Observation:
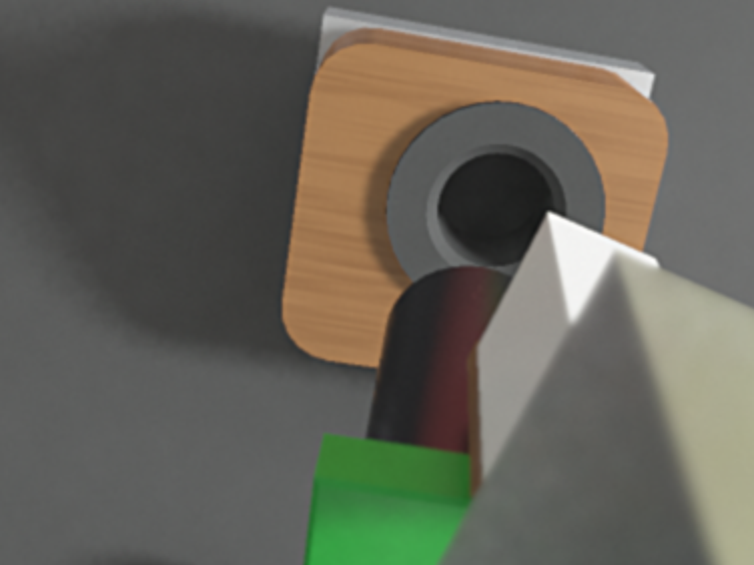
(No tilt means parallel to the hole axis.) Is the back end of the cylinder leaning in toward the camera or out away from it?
away

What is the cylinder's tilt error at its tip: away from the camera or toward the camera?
The tip is off by 8° toward the camera.

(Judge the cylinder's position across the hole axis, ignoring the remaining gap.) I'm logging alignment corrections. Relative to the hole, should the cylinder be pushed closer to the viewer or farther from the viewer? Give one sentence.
It should be pushed farther from the viewer.

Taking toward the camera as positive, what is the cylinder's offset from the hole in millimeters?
4 mm

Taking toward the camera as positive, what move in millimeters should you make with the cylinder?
-4 mm

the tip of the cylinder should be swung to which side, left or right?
left

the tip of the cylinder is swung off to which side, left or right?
right

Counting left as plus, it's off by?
7 mm
